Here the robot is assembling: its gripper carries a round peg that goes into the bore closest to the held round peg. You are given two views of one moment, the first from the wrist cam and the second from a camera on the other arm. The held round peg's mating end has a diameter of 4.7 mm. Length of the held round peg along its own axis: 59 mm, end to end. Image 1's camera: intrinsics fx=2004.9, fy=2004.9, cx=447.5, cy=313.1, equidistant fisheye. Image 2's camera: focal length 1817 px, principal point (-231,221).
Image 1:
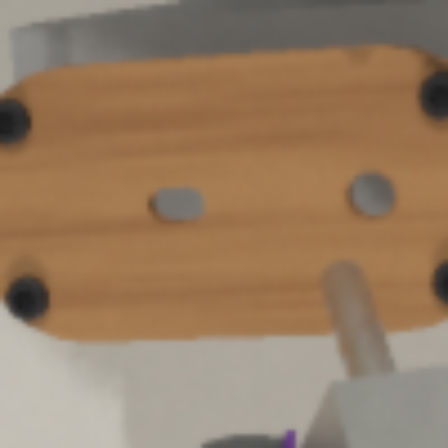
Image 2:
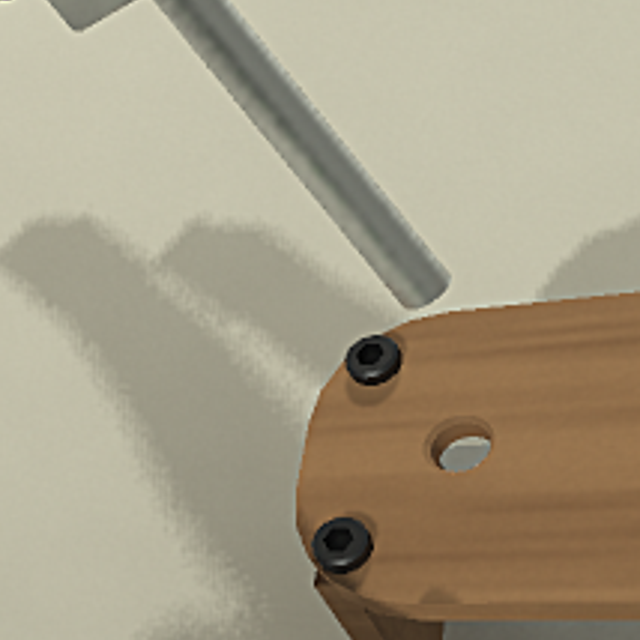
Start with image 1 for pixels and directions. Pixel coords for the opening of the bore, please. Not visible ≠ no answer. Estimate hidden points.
(370,196)
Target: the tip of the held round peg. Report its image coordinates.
(342,281)
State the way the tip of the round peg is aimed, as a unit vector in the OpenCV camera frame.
[-0.17, -0.41, 0.89]
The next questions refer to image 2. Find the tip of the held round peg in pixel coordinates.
(426,290)
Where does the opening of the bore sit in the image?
(458,443)
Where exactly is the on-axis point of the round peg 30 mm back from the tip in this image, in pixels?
(212,26)
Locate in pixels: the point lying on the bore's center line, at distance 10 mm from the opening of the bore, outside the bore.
(419,374)
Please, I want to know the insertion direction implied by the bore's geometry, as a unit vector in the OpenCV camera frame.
[0.54, 0.65, 0.54]
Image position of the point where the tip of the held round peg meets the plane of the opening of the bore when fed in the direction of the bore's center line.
(477,384)
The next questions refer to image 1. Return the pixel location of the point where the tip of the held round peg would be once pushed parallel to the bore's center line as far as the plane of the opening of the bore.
(365,254)
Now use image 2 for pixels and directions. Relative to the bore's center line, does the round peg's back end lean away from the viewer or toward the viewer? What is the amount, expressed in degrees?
Away, 19°
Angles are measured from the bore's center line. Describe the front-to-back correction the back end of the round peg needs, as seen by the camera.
Leaning toward the camera
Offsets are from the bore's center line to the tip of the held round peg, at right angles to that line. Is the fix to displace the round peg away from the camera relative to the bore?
No
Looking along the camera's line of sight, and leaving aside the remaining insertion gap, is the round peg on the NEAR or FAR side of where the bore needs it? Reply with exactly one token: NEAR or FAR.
FAR
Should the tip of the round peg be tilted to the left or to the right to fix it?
The tip should be tilted to the left.
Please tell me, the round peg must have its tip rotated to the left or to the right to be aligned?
To the left.
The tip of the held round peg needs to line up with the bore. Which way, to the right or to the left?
Left
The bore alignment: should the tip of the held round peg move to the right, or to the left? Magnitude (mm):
Left, 4 mm
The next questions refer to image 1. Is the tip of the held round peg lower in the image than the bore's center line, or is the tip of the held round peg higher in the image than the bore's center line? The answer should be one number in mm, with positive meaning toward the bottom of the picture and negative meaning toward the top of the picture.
6
